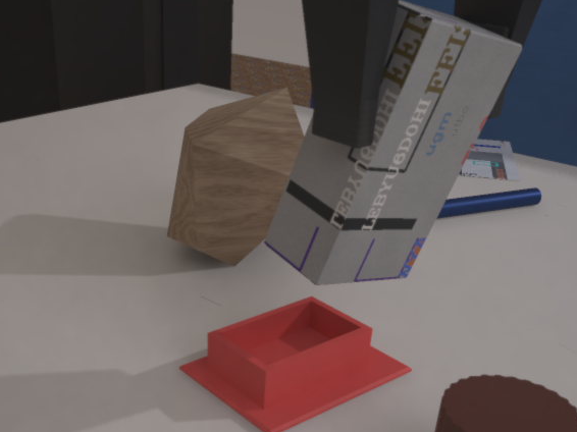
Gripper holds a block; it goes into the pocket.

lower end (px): (336, 262)
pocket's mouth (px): (290, 330)
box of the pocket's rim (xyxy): [219, 300, 361, 365]
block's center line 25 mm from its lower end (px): (371, 184)
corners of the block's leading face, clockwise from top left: (265, 244), (353, 242), (403, 278), (315, 285)
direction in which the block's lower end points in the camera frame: [-0.30, 0.80, 0.52]
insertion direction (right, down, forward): [-0.02, 0.85, 0.52]
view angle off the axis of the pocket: 61 degrees
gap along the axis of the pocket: 31 mm
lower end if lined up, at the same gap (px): (297, 244)
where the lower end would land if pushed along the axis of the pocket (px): (326, 350)

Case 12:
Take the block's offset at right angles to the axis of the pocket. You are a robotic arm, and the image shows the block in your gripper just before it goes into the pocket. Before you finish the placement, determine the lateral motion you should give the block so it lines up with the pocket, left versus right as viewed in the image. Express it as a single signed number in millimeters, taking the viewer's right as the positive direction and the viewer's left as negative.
-12 mm

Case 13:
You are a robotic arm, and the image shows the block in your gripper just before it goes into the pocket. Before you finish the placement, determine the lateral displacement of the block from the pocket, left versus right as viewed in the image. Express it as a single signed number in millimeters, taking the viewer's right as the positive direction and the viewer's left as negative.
+12 mm

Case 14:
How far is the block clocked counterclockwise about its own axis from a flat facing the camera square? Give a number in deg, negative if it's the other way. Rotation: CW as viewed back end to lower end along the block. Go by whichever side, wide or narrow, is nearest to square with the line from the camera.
-36

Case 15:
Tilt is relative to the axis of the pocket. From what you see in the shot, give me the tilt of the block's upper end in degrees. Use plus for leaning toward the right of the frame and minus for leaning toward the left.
17°

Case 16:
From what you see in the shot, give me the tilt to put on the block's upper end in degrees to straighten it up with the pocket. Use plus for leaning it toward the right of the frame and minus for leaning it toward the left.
-17°

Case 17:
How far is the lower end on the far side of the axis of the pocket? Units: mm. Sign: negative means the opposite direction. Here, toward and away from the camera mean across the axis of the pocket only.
-11

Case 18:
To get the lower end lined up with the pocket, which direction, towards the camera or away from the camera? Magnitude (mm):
11 mm away
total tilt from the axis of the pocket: 17 degrees
